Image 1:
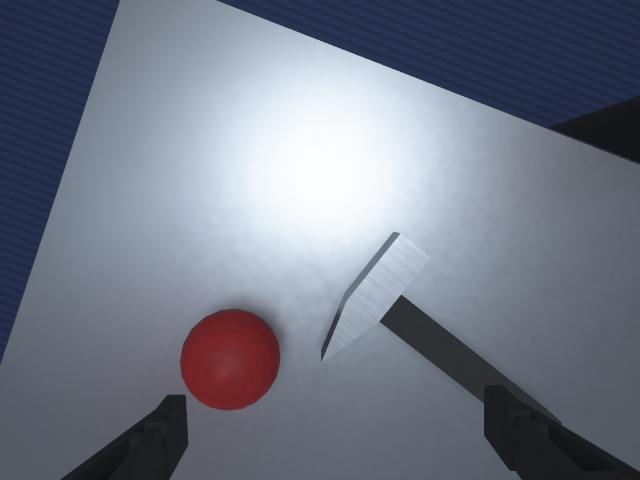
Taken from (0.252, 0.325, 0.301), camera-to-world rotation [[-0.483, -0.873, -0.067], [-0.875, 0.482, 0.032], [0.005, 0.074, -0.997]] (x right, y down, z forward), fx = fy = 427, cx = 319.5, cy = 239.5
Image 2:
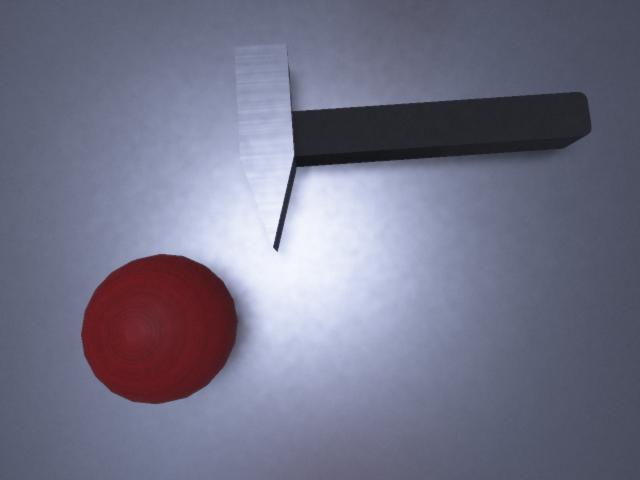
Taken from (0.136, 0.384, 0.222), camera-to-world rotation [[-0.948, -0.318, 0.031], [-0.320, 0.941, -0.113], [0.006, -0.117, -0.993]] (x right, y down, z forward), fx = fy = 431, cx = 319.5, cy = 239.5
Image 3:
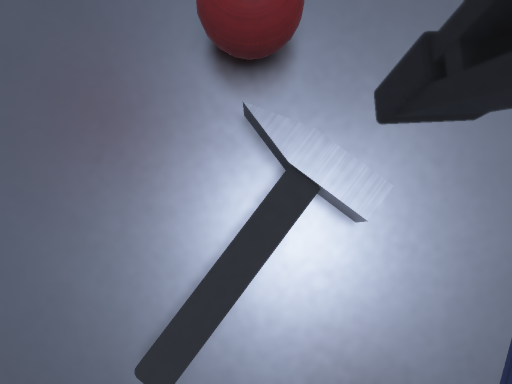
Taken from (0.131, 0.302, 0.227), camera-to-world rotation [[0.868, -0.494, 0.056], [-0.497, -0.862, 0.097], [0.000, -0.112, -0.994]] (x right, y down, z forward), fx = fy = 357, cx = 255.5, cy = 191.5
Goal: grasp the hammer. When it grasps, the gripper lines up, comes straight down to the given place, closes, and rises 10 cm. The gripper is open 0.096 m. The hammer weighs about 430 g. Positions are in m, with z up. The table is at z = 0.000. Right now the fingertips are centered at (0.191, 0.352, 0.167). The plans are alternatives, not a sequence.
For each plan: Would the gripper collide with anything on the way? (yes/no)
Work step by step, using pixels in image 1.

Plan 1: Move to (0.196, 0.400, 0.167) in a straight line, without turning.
Path of the gripper's tip: (335, 415) to (200, 471)
Height above the table: 0.167 m to 0.167 m
Nothing is in the way.
Answer: no

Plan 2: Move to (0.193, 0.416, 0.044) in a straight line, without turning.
Path of the gripper's tip: (335, 415) to (235, 364)
Height above the table: 0.167 m to 0.044 m
Nothing is in the way.
Answer: no
